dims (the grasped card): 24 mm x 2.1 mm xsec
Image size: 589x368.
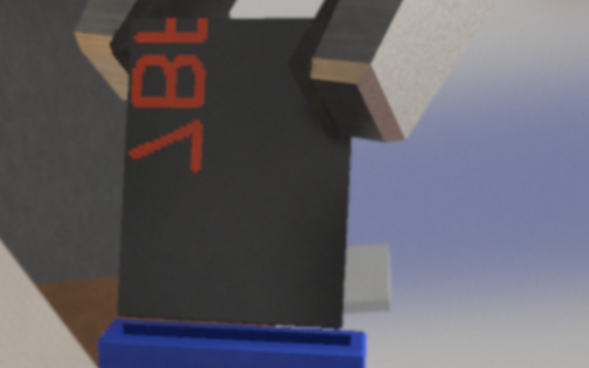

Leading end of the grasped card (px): (228, 322)
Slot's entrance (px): (232, 334)
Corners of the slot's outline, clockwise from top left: (122, 323), (351, 334), (350, 346), (114, 334)
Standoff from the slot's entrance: 1.4 mm
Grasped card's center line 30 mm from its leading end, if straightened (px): (224, 28)
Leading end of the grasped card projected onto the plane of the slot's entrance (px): (229, 334)
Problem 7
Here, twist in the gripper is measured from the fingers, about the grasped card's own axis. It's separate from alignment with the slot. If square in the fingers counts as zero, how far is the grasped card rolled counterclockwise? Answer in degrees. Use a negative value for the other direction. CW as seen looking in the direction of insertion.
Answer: 27
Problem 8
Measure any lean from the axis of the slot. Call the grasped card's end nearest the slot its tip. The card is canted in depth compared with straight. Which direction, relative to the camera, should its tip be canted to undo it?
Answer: Away from the camera
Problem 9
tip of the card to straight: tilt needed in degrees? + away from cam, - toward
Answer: +18°
